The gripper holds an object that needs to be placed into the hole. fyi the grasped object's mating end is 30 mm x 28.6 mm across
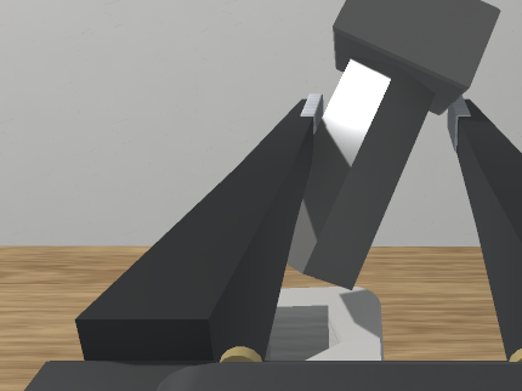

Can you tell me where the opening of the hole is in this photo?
[292, 331]
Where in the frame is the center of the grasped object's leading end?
[306, 266]
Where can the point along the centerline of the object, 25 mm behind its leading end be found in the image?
[341, 189]
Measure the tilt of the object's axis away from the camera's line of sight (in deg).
82.7
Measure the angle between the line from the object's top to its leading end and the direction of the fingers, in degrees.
121.1
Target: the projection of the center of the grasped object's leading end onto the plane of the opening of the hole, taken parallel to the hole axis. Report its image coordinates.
[308, 319]
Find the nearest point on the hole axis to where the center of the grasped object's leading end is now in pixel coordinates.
[291, 277]
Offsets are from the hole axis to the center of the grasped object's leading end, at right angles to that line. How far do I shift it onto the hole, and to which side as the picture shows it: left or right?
4.6 mm to the left
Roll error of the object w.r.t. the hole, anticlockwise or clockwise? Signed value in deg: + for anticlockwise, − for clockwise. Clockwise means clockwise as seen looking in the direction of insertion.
-2.5
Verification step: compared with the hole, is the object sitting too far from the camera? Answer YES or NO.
YES
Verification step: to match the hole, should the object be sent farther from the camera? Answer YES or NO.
NO
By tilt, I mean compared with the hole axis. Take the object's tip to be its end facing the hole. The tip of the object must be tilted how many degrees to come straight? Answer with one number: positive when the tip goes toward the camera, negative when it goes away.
-19.1°
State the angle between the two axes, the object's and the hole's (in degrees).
33.6
